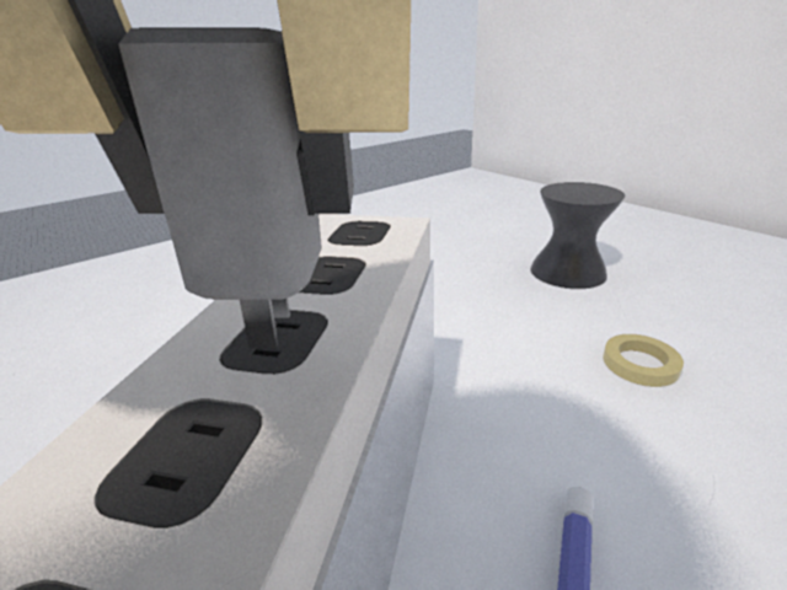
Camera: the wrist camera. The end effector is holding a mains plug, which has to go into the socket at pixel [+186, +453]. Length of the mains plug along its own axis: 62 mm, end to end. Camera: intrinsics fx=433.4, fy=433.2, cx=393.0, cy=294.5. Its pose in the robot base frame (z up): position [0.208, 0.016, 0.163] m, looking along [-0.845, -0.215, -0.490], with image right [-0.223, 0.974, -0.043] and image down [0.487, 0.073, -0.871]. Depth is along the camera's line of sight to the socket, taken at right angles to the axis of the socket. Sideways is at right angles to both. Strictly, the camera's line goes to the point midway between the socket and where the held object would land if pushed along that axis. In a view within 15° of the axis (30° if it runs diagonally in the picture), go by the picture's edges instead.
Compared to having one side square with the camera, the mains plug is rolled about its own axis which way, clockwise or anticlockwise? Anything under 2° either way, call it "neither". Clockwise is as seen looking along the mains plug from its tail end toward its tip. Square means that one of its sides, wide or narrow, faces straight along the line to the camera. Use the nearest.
clockwise
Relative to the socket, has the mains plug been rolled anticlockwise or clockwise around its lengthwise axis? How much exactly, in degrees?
anticlockwise, 13°
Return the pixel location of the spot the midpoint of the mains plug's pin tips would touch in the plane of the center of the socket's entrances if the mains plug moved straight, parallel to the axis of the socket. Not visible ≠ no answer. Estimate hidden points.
(277, 360)
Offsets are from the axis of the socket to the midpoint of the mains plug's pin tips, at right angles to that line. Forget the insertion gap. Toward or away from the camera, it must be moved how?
Toward the camera
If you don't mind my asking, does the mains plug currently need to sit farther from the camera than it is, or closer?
closer
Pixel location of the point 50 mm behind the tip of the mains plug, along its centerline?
(232, 105)
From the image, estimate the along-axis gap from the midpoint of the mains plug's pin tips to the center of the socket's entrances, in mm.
9 mm
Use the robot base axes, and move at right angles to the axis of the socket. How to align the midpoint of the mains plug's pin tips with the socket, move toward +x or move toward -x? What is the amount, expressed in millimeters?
+x, 30 mm
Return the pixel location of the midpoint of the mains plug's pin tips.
(270, 331)
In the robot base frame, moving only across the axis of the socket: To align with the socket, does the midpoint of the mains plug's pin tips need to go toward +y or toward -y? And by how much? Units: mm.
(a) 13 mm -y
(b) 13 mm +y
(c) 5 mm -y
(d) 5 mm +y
c
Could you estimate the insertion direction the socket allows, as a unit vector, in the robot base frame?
[0.00, 0.00, -1.00]
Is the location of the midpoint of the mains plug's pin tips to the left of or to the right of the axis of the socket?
right
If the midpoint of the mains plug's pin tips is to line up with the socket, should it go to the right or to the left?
left
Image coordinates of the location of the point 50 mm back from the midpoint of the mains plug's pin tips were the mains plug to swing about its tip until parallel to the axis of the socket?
(221, 106)
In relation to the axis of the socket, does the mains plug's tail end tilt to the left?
no
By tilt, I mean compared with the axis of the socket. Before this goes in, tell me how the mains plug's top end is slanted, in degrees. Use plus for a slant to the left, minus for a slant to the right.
-2°
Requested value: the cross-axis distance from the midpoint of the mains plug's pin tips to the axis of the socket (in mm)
30 mm
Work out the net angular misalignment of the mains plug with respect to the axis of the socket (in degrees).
2°
